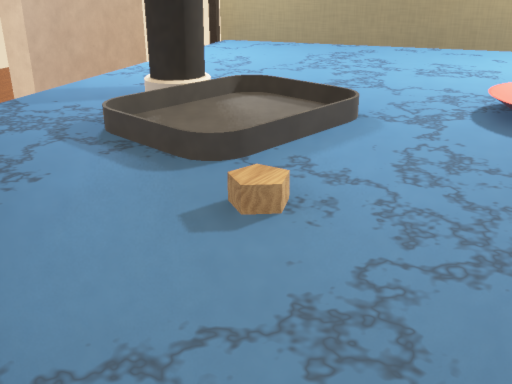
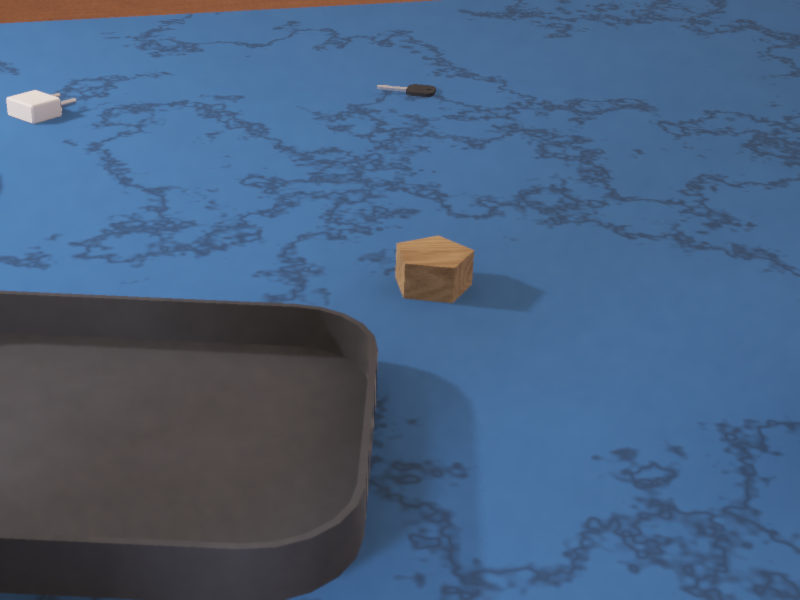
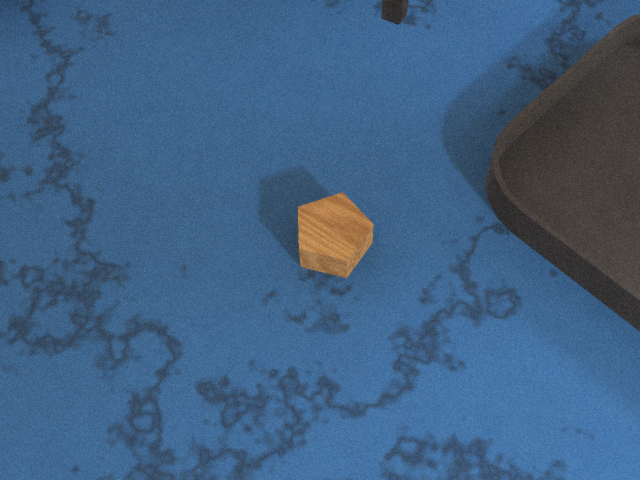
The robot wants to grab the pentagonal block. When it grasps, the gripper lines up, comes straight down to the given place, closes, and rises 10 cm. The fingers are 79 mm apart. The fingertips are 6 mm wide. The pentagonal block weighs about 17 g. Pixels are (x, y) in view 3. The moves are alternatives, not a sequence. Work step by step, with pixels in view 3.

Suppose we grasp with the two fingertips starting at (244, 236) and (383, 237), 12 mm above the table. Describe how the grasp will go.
Way in: clear.
The fingers overlap it by 9 mm from their tips.
Width at the pads: 38 mm
Once gripped, the pads press on it about 20° from head-on.
Weight: about 17 g
Center of mass: (332, 235), 3 mm horizontally from the middle of where it's gripped
The pads can hold that.
Answer: It's held firmly, and lifts cleanly.

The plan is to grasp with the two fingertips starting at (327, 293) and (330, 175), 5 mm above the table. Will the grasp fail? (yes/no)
Way in: clear.
The fingers overlap it by 16 mm from their tips.
Width at the pads: 39 mm
Once gripped, the pads press on it about 20° from head-on.
Weight: about 17 g
Center of mass: (332, 235), 2 mm horizontally from the middle of where it's gripped
The pads can hold that.
Answer: no
